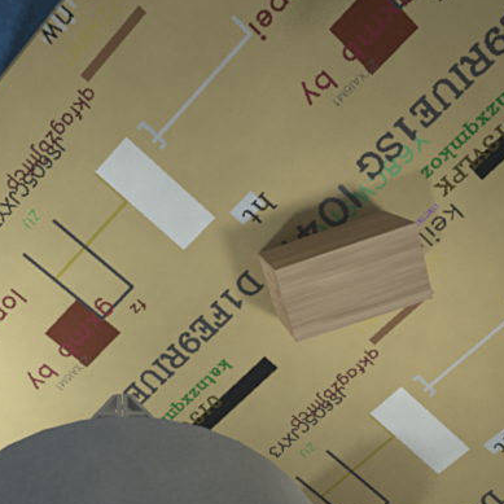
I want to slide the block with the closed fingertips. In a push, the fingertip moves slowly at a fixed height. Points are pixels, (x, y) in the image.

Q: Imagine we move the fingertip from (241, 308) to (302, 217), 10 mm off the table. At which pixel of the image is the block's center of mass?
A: (341, 274)

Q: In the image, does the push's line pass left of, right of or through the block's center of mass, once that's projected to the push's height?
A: Left of it

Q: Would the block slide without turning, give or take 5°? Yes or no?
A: No
